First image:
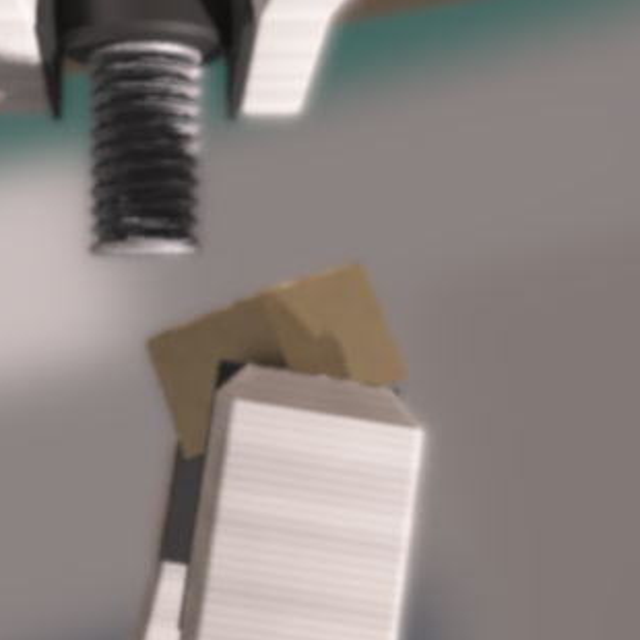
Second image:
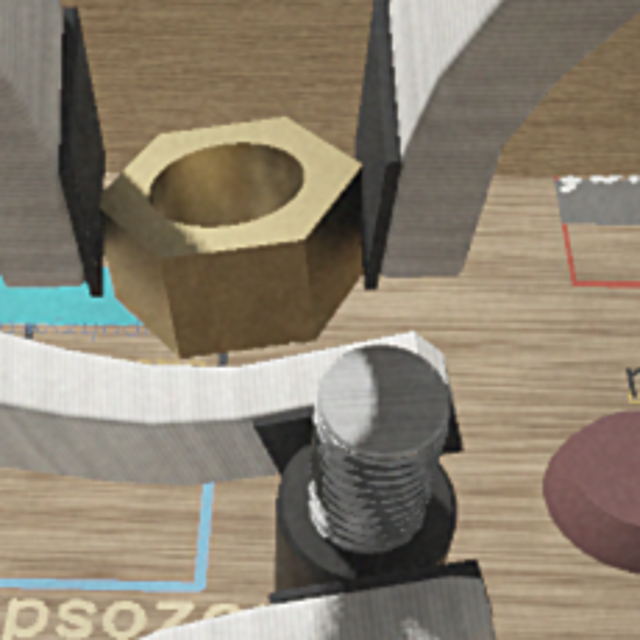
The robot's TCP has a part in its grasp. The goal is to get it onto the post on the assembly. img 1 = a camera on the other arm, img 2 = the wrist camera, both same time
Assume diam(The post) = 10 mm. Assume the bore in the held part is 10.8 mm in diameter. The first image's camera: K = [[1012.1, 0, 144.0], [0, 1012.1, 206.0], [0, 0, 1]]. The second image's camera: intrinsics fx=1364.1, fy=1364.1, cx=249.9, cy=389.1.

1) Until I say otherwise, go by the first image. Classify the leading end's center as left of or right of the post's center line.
Right

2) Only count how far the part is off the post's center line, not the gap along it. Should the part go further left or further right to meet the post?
left

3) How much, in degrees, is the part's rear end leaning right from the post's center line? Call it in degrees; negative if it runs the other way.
20

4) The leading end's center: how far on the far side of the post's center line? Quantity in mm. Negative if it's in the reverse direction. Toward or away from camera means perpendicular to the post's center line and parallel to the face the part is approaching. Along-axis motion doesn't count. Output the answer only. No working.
-9.2

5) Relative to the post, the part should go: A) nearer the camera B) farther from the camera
B

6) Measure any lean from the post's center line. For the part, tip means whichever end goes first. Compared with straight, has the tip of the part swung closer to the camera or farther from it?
farther

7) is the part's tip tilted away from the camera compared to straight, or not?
yes
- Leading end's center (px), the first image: (247, 306)
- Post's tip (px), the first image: (144, 254)
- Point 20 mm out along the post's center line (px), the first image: (144, 500)
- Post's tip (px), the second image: (383, 397)
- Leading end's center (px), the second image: (242, 284)
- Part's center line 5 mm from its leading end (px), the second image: (233, 226)
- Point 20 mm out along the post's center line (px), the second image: (409, 228)
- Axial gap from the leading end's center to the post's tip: 4.5 mm
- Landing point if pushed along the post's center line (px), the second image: (243, 319)
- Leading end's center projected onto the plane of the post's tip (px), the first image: (246, 246)

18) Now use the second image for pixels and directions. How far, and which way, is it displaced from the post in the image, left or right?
10.6 mm left

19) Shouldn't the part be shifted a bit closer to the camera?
Yes

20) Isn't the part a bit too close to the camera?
No
